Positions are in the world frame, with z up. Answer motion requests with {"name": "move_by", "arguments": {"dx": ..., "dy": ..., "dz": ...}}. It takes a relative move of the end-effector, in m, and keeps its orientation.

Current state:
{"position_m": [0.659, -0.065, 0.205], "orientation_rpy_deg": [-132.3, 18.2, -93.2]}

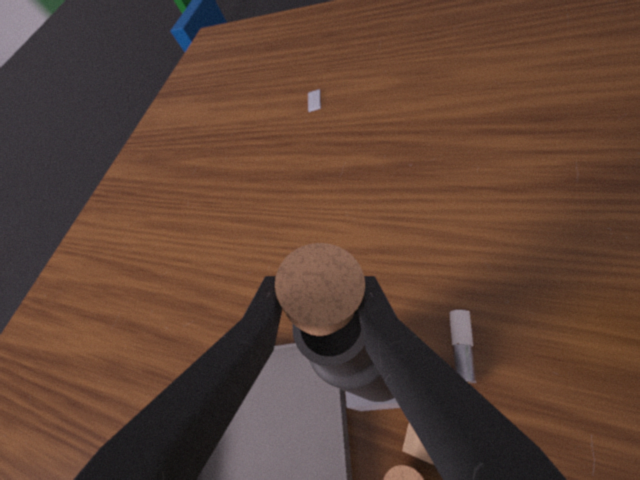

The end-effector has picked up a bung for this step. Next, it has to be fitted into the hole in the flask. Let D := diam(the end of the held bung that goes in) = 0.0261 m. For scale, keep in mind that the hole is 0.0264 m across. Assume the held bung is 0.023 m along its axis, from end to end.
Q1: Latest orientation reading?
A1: [-132.3, 18.2, -93.2]
